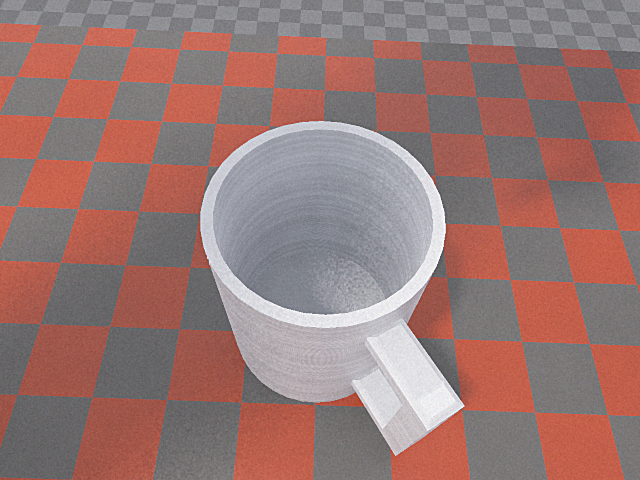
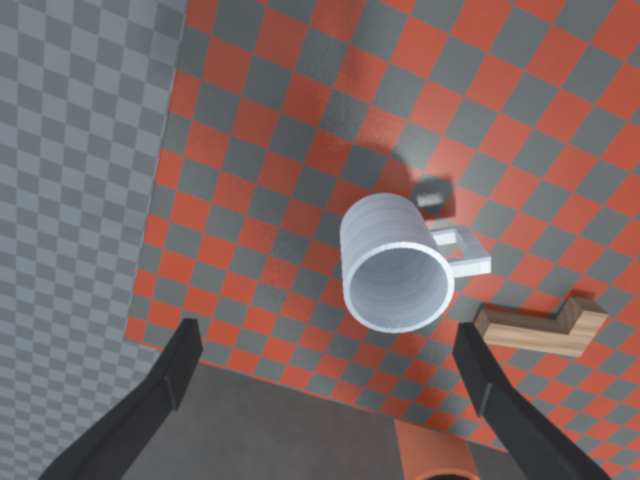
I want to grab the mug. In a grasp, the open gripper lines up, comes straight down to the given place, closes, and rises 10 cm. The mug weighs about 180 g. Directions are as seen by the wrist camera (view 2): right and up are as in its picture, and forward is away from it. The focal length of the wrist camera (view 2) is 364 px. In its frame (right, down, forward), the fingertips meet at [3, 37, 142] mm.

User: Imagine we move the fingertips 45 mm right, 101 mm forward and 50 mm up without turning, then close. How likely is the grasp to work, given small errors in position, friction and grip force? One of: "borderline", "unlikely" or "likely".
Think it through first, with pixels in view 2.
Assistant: Open fingertips: [316, 220] and [465, 221]
Their height above the table: 52 mm
Way in: clear.
The fingers overlap it by 32 mm from their tips.
They only catch its edge, so the first finger pushes it aside.
Answer: unlikely

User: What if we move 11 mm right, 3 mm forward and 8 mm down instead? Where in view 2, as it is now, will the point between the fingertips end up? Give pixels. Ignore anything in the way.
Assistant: [355, 355]

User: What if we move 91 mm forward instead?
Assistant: [324, 298]

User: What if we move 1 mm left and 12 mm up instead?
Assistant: [323, 305]

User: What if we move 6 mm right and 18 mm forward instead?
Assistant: [339, 325]

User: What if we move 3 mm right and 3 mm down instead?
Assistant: [334, 342]

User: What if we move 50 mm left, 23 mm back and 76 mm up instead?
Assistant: [173, 120]

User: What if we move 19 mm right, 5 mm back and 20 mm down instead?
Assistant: [378, 392]

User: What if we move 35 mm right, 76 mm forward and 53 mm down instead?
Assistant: [382, 391]
